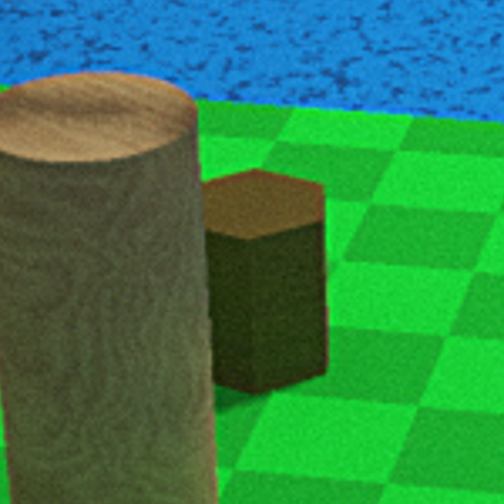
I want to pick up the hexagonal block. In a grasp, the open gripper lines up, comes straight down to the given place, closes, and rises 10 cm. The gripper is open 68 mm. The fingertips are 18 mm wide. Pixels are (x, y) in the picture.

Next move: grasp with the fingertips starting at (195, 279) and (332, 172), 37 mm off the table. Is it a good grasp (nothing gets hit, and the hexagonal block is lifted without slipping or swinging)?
Yes.
